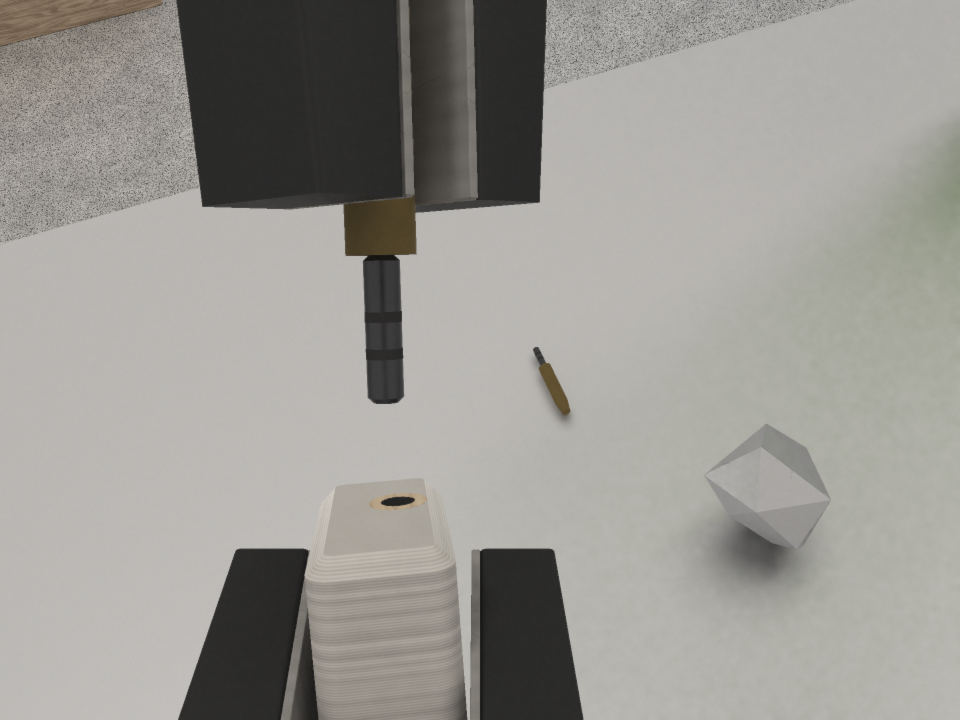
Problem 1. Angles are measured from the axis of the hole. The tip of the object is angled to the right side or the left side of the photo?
It is angled to the left side.

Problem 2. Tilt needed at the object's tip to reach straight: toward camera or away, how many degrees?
Away, 2°

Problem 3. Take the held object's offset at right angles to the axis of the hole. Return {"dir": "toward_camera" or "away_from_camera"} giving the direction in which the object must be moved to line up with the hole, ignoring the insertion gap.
{"dir": "away_from_camera"}
